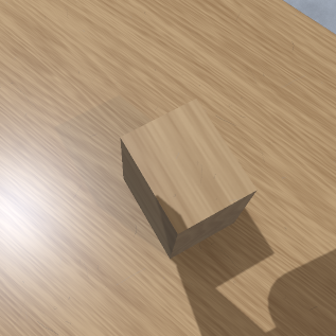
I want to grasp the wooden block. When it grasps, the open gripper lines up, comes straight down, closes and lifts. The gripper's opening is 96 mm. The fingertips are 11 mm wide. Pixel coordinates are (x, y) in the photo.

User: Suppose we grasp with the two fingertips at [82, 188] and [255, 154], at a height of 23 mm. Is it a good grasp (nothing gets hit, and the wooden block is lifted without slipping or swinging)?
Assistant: Yes.
